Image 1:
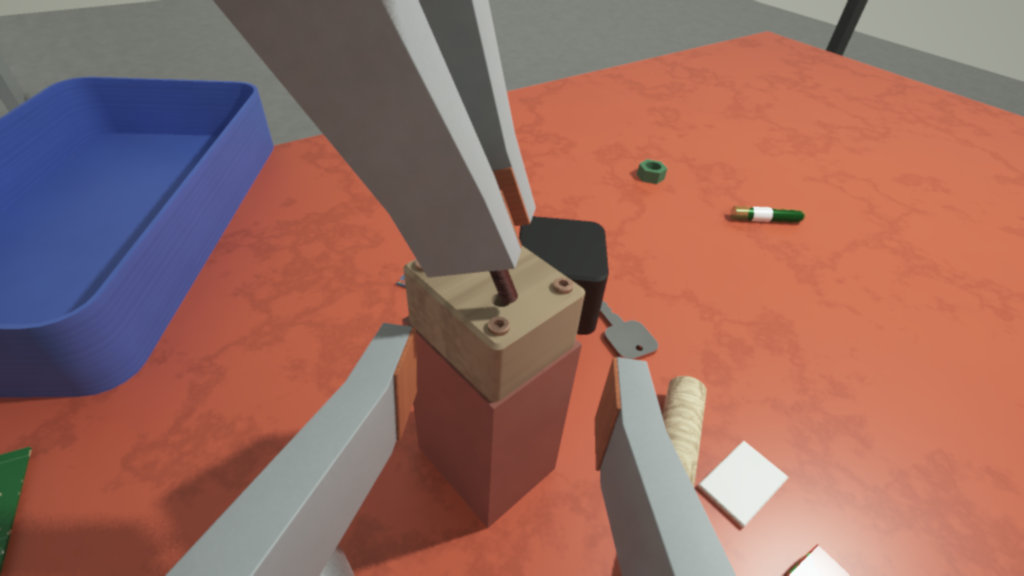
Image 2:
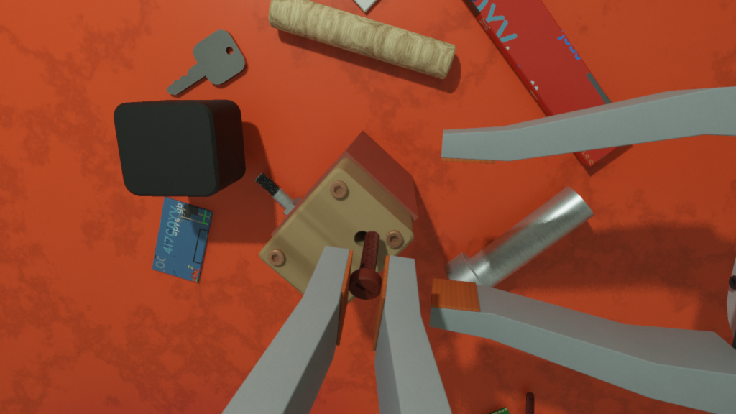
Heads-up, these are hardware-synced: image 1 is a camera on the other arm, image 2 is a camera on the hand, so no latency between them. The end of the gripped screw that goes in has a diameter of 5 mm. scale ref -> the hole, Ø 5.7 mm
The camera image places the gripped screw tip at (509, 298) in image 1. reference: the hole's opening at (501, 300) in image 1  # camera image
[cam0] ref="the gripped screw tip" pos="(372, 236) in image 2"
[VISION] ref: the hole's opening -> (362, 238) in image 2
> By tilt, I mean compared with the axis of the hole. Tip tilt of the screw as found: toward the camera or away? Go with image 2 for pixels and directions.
As found, the tip is tilted 21° toward the camera.
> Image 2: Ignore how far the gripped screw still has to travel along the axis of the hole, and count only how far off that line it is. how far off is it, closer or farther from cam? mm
closer, 3.2 mm
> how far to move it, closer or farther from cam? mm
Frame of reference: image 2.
farther, 3.2 mm
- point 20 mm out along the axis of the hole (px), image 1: (504, 244)
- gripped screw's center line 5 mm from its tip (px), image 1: (504, 284)
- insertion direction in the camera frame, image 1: [-0.05, 0.73, 0.68]
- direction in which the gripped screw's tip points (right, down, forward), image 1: [0.30, 0.75, 0.59]
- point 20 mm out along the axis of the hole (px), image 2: (357, 261)
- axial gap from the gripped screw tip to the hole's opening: 4.5 mm
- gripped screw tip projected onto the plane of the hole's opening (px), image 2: (373, 231)
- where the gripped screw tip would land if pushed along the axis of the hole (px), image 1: (509, 310)
